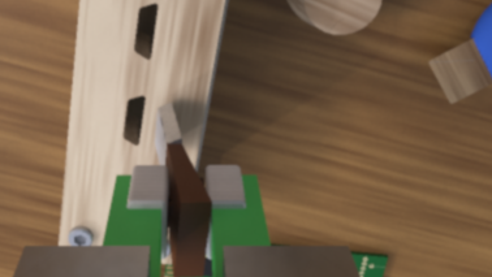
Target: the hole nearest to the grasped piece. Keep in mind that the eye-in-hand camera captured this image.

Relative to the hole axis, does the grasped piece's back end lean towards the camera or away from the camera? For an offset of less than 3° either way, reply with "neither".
neither
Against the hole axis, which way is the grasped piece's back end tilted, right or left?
Right
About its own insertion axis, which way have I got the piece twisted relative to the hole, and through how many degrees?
Counterclockwise, through 4 degrees.
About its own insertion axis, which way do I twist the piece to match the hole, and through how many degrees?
Clockwise, through 4 degrees.
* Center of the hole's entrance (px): (133, 120)
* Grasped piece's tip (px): (162, 125)
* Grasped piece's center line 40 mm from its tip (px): (190, 231)
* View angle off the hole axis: 29°
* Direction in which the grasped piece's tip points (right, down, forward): [-0.15, -0.51, 0.84]
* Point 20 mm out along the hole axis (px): (126, 165)
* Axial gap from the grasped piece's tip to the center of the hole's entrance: 2.0 mm
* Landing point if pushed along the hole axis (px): (163, 121)
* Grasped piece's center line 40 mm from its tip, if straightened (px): (152, 227)
